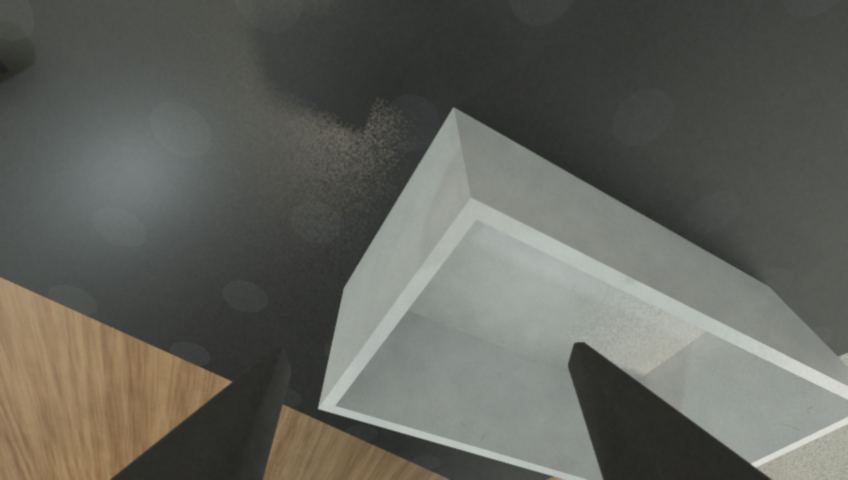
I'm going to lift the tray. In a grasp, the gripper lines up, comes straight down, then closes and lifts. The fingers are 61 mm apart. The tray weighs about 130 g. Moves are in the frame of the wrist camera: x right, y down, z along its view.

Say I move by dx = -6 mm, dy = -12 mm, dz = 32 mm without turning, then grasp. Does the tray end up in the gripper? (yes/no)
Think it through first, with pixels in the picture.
Open fingertips: (303, 286) and (512, 281)
Their height above the table: 39 mm
Way in: clear.
The fingers overlap it by 16 mm from their tips.
Width at the pads: 10 mm
Once gripped, the pads press on it head-on.
Weight: about 130 g
Center of mass: (571, 325), 77 mm horizontally from the middle of where it's gripped
The pads can hold that.
Answer: yes

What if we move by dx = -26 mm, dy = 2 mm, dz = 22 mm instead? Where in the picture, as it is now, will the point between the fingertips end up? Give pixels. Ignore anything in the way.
(330, 339)

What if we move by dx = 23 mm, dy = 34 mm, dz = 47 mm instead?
(497, 420)

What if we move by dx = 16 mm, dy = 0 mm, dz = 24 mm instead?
(485, 331)

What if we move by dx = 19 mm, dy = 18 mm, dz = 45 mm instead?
(485, 373)

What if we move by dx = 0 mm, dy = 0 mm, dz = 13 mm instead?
(428, 341)

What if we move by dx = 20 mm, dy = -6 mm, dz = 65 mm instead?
(479, 290)
